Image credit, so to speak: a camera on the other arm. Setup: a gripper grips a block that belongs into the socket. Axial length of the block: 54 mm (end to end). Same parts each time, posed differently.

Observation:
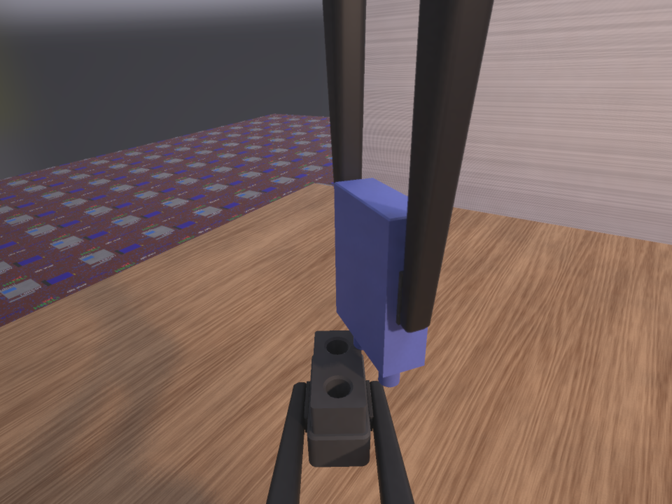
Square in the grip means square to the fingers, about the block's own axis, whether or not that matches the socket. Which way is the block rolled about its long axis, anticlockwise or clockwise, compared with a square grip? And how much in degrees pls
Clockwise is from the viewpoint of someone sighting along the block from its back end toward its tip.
0°

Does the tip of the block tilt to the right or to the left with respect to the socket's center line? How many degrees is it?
0°

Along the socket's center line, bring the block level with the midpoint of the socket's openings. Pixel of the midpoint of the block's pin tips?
(375, 364)

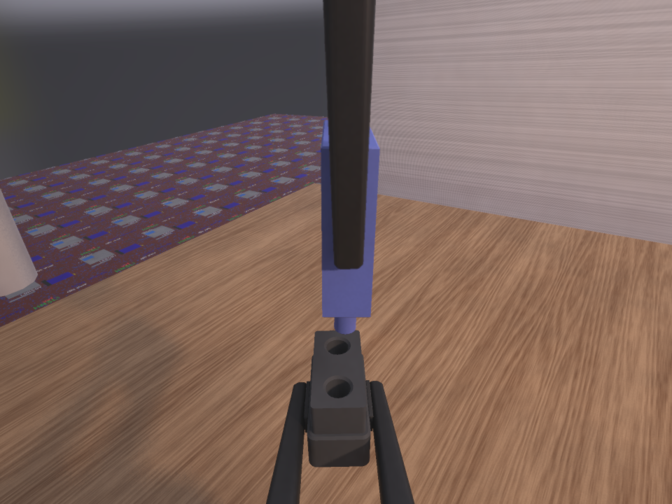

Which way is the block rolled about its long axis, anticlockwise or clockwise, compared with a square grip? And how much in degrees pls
0°

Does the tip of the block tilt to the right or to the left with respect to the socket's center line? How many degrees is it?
left, 1°

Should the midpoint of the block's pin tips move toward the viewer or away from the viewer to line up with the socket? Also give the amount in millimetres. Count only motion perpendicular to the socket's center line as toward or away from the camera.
toward, 5.9 mm

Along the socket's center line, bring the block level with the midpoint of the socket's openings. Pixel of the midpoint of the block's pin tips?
(344, 351)

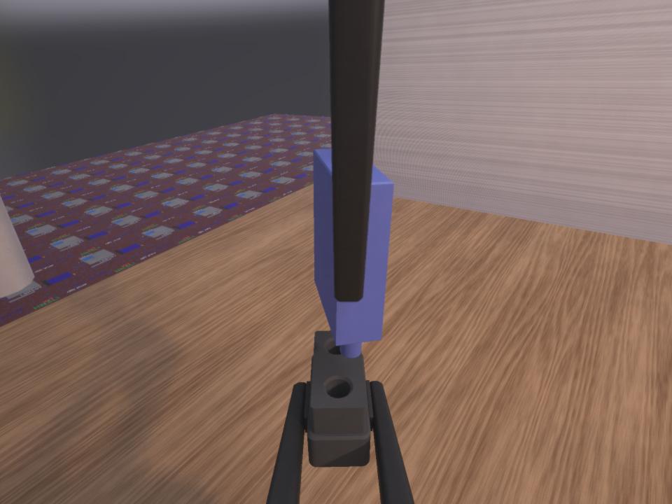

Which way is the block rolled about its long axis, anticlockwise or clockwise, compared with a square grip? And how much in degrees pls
anticlockwise, 12°

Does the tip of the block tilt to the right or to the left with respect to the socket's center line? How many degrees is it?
left, 2°

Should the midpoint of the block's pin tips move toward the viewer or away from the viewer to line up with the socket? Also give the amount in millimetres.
toward, 4.5 mm

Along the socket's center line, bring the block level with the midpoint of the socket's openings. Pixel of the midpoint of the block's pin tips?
(343, 354)

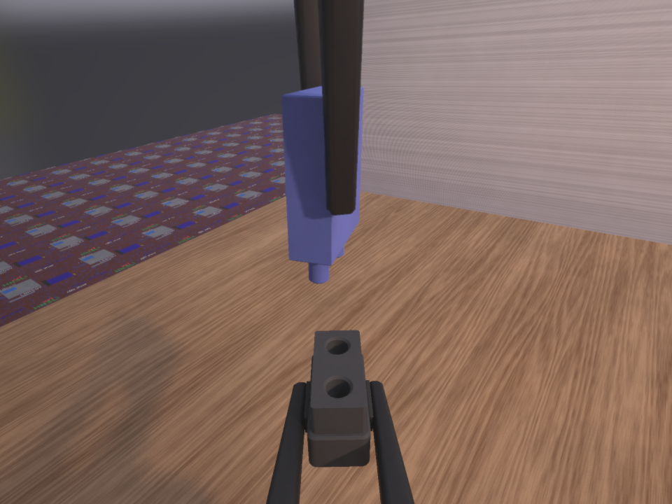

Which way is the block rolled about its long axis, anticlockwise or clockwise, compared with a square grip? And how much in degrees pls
clockwise, 27°

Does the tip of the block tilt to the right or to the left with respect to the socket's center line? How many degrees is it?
left, 1°

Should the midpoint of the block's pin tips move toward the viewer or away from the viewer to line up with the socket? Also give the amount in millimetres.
toward, 19.1 mm

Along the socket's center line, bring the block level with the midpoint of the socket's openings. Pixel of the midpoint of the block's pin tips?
(329, 326)

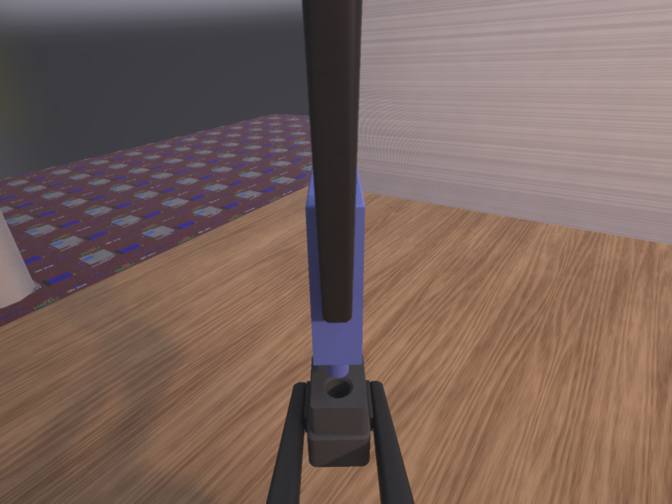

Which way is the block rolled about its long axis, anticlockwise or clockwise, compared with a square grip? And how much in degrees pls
0°

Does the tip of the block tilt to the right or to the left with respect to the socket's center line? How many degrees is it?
0°

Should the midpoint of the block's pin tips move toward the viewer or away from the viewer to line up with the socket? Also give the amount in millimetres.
0.0 mm

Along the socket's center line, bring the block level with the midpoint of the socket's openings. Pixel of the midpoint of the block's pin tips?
(337, 364)

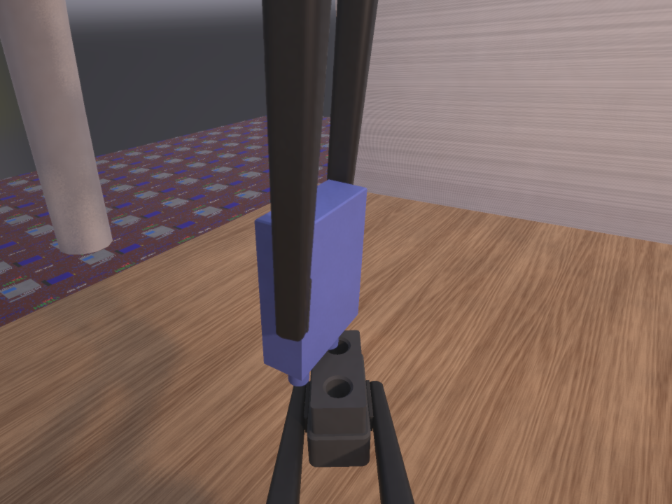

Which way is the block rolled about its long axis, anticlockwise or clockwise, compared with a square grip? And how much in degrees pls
clockwise, 16°

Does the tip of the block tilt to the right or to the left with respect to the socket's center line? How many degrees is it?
left, 3°

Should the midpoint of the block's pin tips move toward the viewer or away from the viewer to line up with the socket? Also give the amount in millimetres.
toward, 1.6 mm

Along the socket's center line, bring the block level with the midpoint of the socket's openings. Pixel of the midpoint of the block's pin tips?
(314, 362)

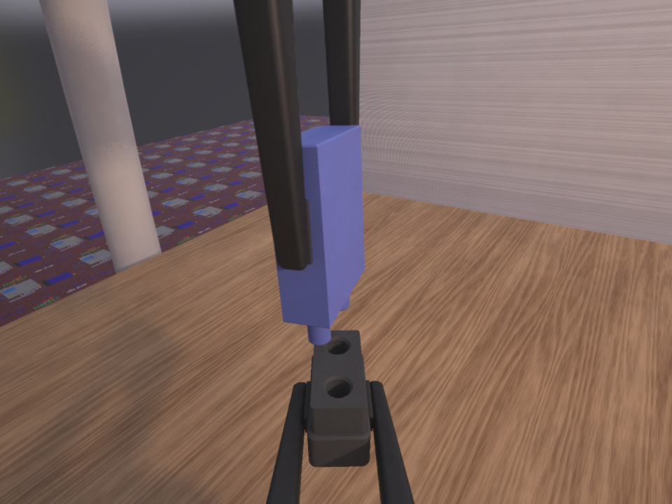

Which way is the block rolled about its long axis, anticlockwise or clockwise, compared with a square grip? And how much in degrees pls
0°

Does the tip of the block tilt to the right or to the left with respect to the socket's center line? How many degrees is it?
right, 2°

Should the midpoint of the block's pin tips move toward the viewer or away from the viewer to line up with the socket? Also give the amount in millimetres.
0.0 mm

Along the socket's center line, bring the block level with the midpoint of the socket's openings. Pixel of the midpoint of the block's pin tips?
(331, 364)

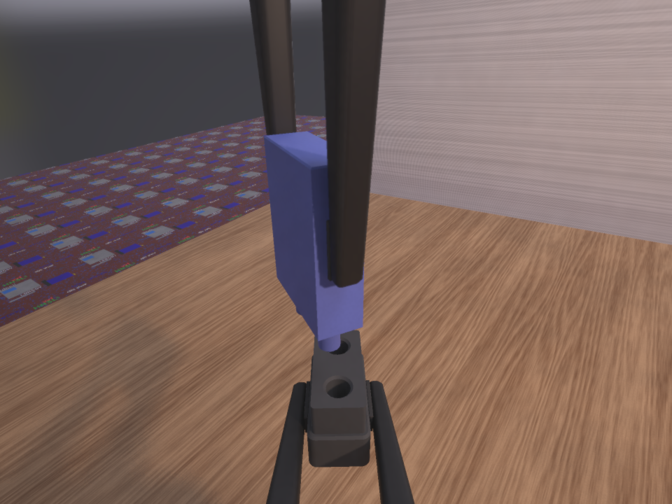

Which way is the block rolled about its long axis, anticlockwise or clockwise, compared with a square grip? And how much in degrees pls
0°

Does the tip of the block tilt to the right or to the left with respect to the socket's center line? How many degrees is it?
0°

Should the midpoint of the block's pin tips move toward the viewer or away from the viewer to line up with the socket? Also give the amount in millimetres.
toward, 0.8 mm

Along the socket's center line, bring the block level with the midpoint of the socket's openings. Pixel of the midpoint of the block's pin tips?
(318, 363)
